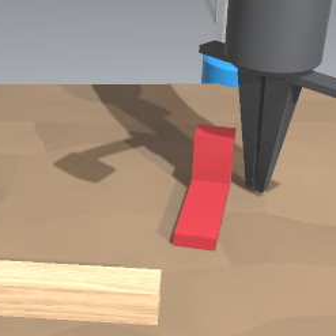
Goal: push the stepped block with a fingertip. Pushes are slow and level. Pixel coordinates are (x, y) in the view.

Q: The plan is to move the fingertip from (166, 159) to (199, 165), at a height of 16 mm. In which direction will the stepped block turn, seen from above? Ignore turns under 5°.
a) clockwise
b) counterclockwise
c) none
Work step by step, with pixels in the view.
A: In the view, it goes mostly right.
The center of mass is at (208, 182).
The push's line passes above the center of mass.
Pushing right, above the center of mass, turns it clockwise.
Answer: a
